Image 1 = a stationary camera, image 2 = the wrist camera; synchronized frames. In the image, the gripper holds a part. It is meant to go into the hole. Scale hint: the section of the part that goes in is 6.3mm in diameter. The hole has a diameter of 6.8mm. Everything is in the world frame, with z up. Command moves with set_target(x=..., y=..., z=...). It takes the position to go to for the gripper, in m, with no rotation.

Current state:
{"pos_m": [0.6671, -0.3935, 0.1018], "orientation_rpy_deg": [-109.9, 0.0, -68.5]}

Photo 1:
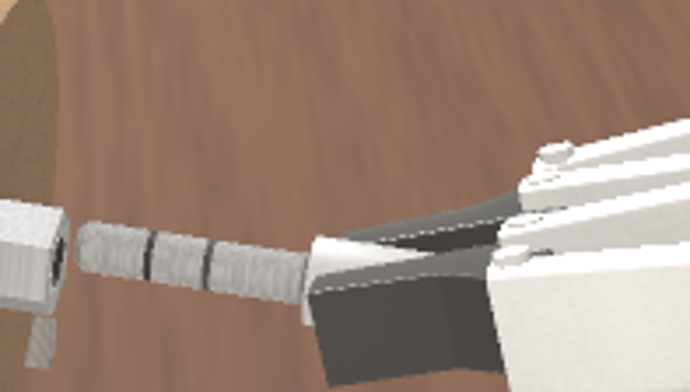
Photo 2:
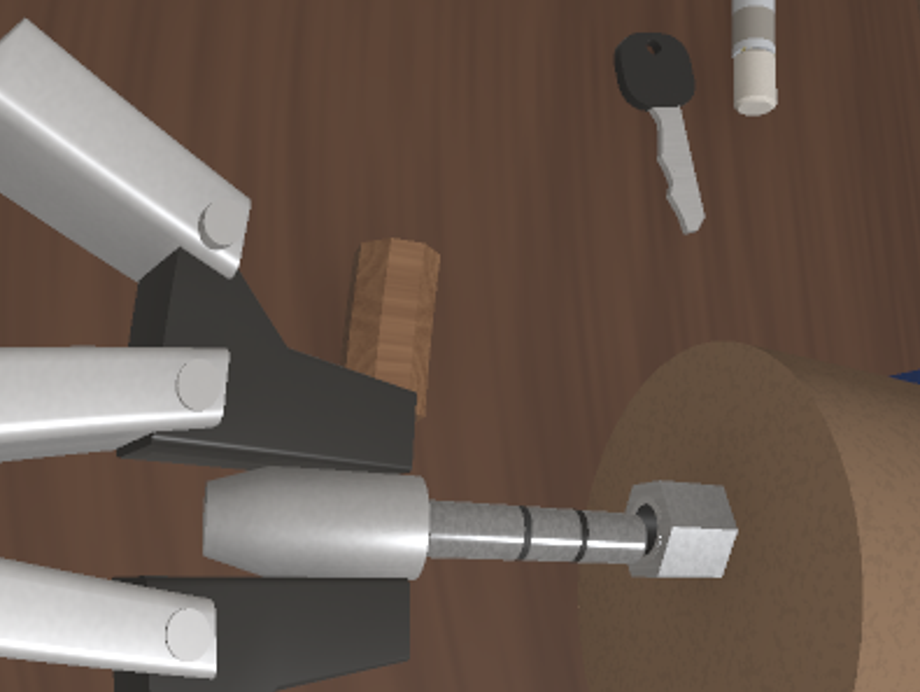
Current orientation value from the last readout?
[-109.9, 0.0, -68.5]
